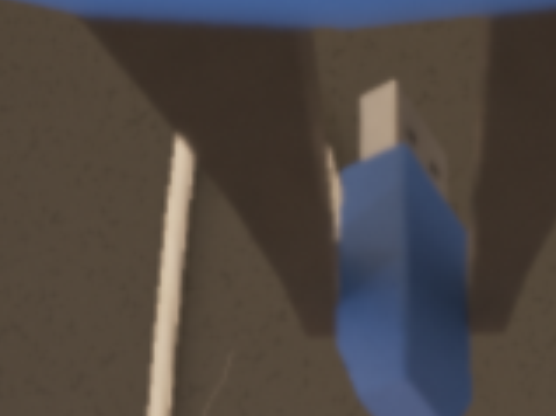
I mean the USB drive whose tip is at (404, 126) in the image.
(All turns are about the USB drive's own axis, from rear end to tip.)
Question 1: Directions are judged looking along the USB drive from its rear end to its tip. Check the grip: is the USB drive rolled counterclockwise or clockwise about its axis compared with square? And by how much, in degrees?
Counterclockwise, 28°
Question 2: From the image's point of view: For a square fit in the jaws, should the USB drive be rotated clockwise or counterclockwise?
Clockwise
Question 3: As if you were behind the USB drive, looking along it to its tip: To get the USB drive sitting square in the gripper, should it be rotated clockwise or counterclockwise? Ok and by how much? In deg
Clockwise, 28°
